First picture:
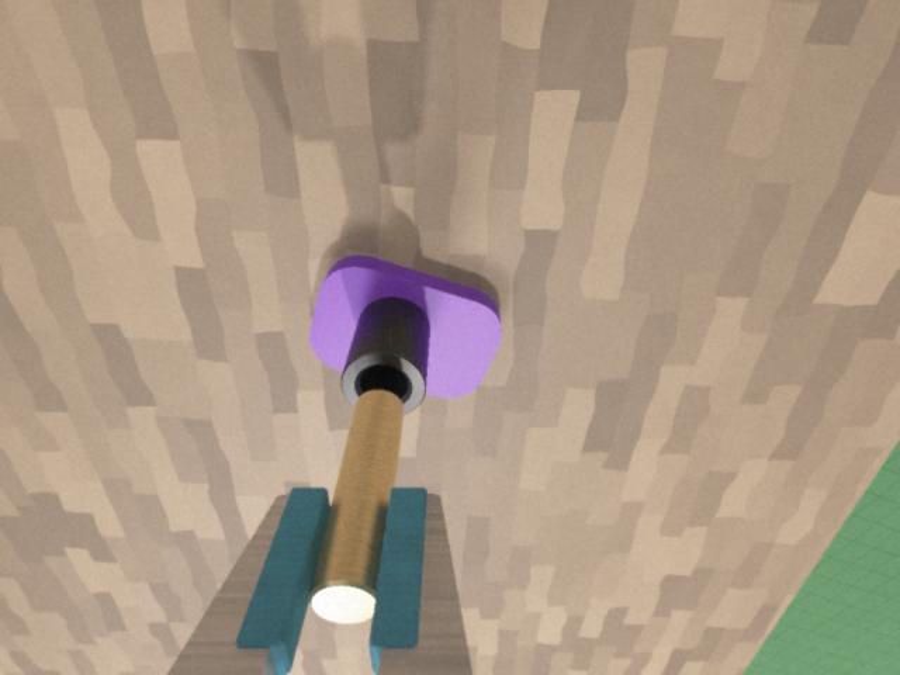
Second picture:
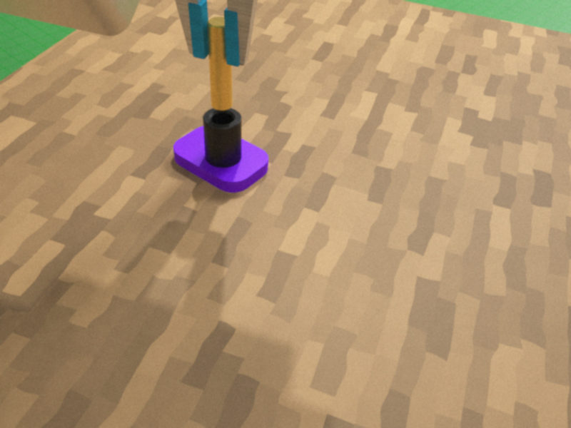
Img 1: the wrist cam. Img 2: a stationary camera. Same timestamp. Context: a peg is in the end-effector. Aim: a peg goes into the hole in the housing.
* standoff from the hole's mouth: 6.7 mm
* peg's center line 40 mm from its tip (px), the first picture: [347, 587]
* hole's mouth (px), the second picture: [222, 117]
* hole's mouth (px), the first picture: [383, 387]
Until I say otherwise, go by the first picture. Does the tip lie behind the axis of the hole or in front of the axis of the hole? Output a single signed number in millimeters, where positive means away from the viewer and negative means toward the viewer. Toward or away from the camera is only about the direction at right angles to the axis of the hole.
+0.1
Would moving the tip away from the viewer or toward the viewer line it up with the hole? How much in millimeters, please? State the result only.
toward, 0.1 mm
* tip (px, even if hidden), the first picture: [380, 407]
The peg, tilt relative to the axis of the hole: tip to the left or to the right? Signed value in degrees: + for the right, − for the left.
0
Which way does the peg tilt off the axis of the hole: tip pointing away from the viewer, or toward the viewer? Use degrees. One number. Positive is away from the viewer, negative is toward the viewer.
0
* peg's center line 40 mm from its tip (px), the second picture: [219, 27]
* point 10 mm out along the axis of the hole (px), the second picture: [221, 99]
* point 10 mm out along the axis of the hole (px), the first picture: [377, 417]
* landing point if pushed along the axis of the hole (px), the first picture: [383, 387]
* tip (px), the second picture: [221, 105]
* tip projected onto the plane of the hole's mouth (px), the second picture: [222, 116]
